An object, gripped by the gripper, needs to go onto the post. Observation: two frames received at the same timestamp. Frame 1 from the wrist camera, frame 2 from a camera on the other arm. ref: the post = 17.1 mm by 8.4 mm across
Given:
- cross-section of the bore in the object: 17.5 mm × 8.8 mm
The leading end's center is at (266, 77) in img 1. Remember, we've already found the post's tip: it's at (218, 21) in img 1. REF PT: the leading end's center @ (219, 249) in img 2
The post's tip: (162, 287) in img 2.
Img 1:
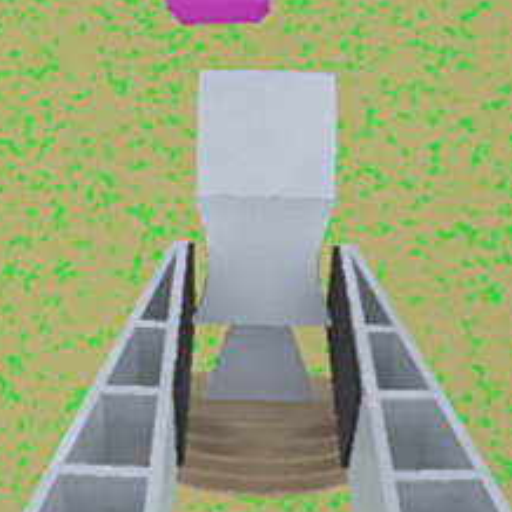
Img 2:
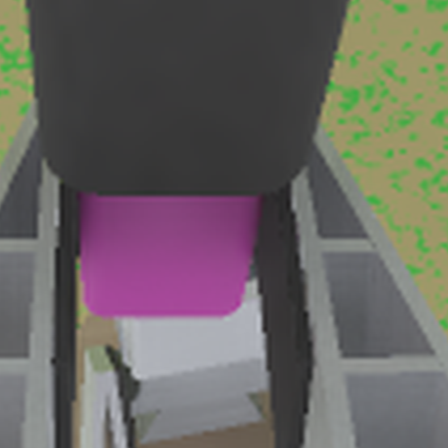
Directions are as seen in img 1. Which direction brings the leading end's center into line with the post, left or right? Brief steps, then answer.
Leading end at (266, 77), post at (218, 21)
Gap along the axis ≈ 8.3 mm
Pushed straight on, it lands at (267, 31)
Its miss has a component of 49.5 px right
Scale that way ≈ 5.95 px/mm
Offset = 49.5 / 5.95 = 8.3 mm
Answer: left

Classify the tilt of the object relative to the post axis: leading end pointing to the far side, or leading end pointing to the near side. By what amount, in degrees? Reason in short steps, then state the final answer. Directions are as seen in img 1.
Leading end at (266, 77)
50 mm back along its center line: (260, 366)
If it were straight, that would be at (260, 366)
The difference has a component of 0.0 px to the far side
At about 1.11 px/mm, that's 0.0 / 1.11 = 0.0 mm
Its rear end leans asin(0.0 / 50) = 0° that way
Answer: 0°

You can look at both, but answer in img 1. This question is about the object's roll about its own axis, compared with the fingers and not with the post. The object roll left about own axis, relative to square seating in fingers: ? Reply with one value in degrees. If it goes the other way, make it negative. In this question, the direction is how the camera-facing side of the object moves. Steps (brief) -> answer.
Across its leading end, its midline runs from (200, 76) to (332, 79)
Square in the fingers, that would run from (200, 76) to (332, 79)
So it's rolled about 0°
Answer: 0

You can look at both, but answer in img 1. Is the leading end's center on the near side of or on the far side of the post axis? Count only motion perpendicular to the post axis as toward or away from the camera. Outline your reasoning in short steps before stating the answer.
Img 1: leading end at (266, 77), post at (218, 21)
Img 2: leading end at (219, 249), post at (162, 287)
Let g be the gap along the axis, d the offset away from img 1's camera, and s the offset to the right in img 1
s ≈ 8.3 mm
In img 1 it looks 9.6 mm out along the axis: 0.97 g + 0.24 d - 0.01 s = 9.6
In img 2 it looks -4.8 mm out along the axis: 0.38 g - 0.89 d - 0.25 s = -4.8
Solving: g = 8.3 mm, d = 6.6 mm
Answer: far side

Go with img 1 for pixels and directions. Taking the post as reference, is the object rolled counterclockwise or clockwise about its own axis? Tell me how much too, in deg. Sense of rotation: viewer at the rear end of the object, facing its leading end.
11° clockwise
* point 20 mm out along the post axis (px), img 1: (215, 140)
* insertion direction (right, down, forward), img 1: [0.02, -1.00, -0.08]
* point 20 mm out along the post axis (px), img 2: (156, 350)
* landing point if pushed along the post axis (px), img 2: (224, 219)
